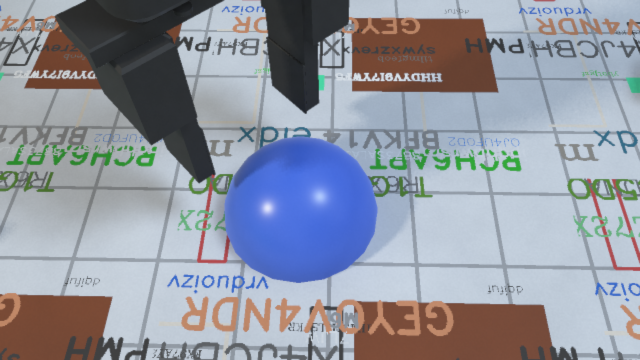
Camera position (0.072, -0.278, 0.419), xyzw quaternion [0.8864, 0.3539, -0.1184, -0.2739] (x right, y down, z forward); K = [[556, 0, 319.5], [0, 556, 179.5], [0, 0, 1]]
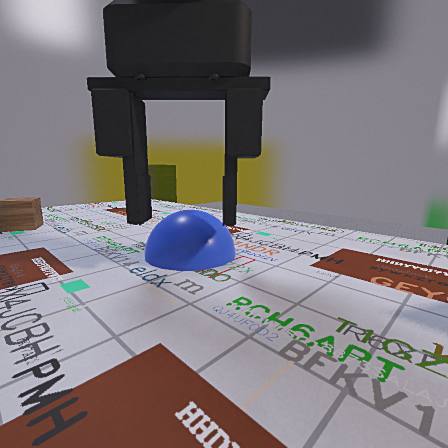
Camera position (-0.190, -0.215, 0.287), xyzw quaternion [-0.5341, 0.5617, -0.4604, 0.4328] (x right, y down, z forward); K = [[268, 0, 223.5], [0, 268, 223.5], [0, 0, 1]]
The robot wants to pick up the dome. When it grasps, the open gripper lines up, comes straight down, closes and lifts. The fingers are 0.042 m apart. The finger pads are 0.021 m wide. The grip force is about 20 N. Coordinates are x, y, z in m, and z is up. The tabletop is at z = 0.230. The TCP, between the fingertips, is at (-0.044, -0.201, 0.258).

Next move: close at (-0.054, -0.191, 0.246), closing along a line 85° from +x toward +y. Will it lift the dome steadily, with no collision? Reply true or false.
false
